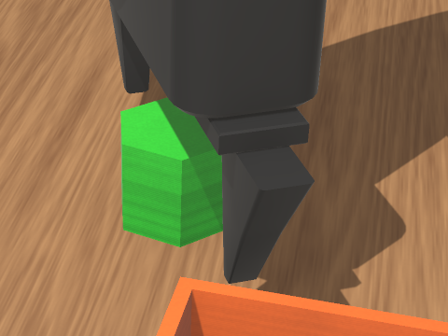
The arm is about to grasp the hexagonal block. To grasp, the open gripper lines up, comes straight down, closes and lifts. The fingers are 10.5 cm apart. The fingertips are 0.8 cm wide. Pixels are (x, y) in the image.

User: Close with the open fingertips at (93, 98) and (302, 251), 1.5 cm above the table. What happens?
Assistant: It's held firmly, and lifts cleanly.
